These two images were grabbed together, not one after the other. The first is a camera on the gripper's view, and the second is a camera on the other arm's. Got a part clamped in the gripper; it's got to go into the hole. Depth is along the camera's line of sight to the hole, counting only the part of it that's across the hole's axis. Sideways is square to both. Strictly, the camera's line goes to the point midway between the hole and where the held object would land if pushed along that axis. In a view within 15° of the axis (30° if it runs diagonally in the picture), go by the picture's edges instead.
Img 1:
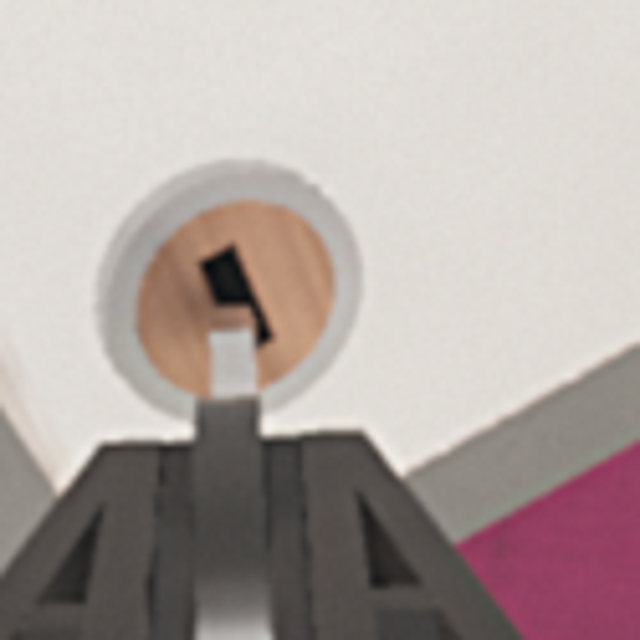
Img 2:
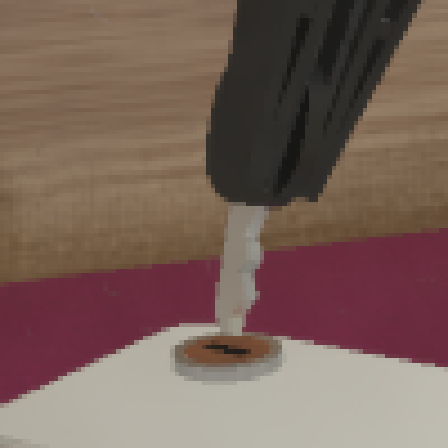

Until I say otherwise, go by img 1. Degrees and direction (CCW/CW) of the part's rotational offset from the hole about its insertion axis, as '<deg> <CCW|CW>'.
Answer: 17 CW
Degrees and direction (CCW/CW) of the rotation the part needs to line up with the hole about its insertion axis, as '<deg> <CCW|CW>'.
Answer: 17 CCW
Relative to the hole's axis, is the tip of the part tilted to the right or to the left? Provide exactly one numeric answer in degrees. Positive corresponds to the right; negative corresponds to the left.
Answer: 20
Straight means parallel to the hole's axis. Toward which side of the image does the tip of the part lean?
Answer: Right
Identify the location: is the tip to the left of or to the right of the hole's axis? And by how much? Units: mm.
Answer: 1.1 mm left
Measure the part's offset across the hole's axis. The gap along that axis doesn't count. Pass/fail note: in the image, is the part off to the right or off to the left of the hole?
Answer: Off to the left
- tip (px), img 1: (232, 322)
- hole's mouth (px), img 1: (236, 300)
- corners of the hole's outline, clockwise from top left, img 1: (195, 261), (234, 241), (276, 338), (238, 359)
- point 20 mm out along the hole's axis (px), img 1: (363, 437)
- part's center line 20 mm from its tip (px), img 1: (237, 516)
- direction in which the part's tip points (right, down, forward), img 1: [-0.03, -0.54, 0.84]
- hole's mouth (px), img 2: (227, 349)
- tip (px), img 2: (231, 334)
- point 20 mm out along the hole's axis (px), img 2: (219, 222)
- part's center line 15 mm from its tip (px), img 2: (246, 236)
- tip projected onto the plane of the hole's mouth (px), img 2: (231, 347)
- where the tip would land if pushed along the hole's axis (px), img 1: (220, 308)
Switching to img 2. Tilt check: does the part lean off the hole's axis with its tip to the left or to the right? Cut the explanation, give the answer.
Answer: left
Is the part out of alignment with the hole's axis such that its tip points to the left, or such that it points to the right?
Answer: left
